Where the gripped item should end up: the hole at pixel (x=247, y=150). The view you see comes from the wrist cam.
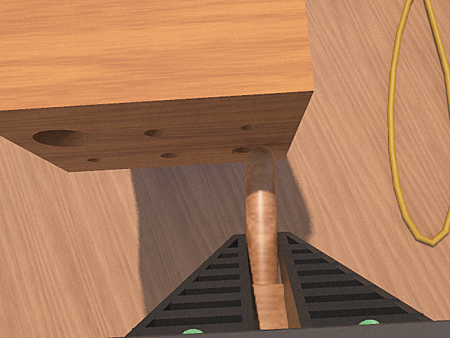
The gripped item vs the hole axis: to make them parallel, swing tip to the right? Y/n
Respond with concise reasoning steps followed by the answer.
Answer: Tip at [259, 147]
50 mm back along its center line: [263, 309]
If it were straight, that would be at [271, 309]
The difference has a component of 8.2 px to the left
At about 3.35 px/mm, that's 8.2 / 3.35 = 2.4 mm
Its back end leans asin(2.4 / 50) = 3° that way, so its tip points to the right
So: no
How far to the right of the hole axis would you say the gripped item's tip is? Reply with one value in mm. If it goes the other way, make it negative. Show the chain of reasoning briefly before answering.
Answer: Tip at [259, 147], hole at [247, 150]
Gap along the axis ≈ 1.9 mm
Pushed straight in, it lands at [259, 142]
Its miss has a component of 12.3 px to the right
Scale that way ≈ 2.99 px/mm
Offset = 12.3 / 2.99 = 4.1 mm
So: +4.1
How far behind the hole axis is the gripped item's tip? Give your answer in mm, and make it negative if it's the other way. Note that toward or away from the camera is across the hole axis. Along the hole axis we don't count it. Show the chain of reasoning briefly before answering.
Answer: Tip at [259, 147], hole at [247, 150]
Gap along the axis ≈ 1.9 mm
Pushed straight in, it lands at [259, 142]
Its miss has a component of 7.7 px toward the viewer
Scale that way ≈ 0.77 px/mm
Offset = 7.7 / 0.77 = 10.0 mm
So: -10.0
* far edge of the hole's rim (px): [248, 154]
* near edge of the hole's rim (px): [247, 147]
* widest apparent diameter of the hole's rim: 29 px
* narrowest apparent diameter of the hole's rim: 7 px
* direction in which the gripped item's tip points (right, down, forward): [-0.01, -0.98, 0.21]
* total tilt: 3°
